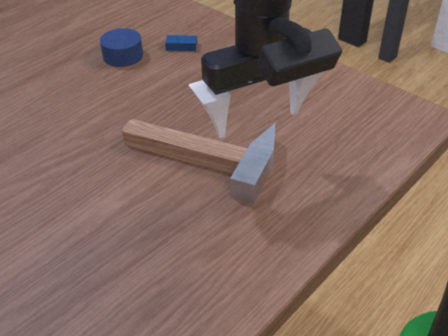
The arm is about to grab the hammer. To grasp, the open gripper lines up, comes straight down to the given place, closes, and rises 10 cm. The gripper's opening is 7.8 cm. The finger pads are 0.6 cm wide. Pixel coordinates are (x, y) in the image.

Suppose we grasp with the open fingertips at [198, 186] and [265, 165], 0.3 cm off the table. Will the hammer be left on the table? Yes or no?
Yes
